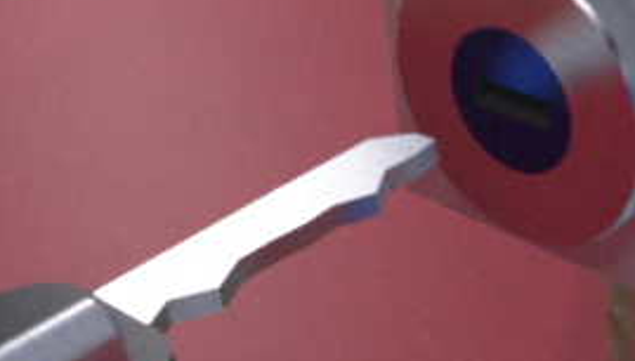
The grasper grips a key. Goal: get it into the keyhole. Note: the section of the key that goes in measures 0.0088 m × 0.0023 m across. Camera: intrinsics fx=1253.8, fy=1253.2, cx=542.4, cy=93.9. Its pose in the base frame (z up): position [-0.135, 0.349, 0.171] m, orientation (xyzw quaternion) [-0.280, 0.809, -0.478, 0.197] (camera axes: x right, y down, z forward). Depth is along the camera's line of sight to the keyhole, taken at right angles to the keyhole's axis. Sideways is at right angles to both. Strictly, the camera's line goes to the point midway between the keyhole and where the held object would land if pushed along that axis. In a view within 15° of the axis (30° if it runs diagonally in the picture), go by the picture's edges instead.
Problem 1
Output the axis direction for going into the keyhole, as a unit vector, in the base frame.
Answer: [0.00, -1.00, 0.00]
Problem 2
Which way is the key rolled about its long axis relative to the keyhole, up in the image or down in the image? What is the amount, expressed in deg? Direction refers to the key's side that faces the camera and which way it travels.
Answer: Up, 4°
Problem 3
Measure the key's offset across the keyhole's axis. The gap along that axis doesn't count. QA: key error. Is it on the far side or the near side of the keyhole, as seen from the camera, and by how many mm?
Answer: Far side, 6.0 mm
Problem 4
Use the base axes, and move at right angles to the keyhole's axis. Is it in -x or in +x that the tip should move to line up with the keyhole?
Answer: -x
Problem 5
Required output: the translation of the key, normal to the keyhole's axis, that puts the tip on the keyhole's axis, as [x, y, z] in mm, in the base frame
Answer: [-4.9, 0.0, 3.5]
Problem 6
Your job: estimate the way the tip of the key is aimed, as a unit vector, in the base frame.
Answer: [0.00, -1.00, 0.00]
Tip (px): (426, 147)
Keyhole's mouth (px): (509, 101)
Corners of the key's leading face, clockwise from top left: (414, 133), (435, 140), (438, 161), (418, 155)
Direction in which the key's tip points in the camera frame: [0.64, -0.39, 0.66]
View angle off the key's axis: 54°
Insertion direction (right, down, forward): [0.64, -0.39, 0.66]
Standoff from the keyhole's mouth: 6.3 mm
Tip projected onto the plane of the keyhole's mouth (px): (473, 120)
